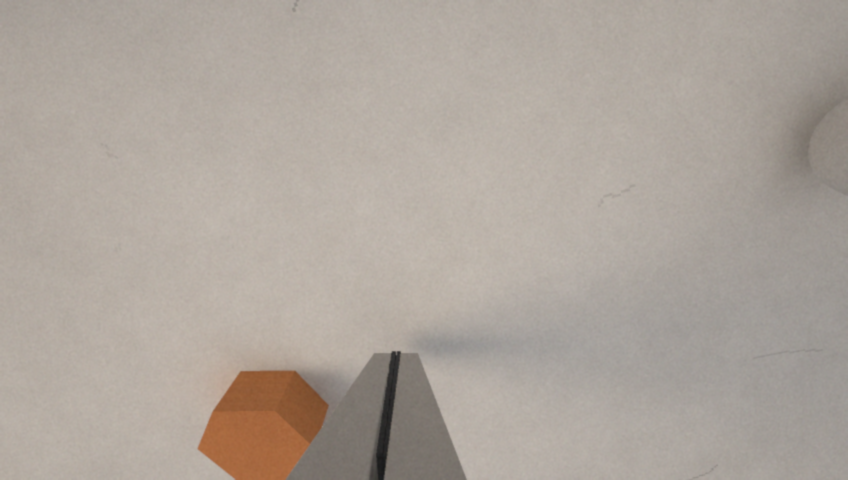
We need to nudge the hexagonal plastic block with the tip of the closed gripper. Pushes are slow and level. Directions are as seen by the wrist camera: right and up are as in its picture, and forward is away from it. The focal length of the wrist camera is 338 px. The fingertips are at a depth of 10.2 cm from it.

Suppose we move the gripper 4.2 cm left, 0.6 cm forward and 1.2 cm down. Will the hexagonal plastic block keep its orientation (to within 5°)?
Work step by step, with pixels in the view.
The push goes from [397, 363] to [267, 395].
In the view, it goes mostly left.
The center of mass is at [267, 425].
The push's line passes above the center of mass.
Pushing left, above the center of mass, turns it counterclockwise.
Answer: No.
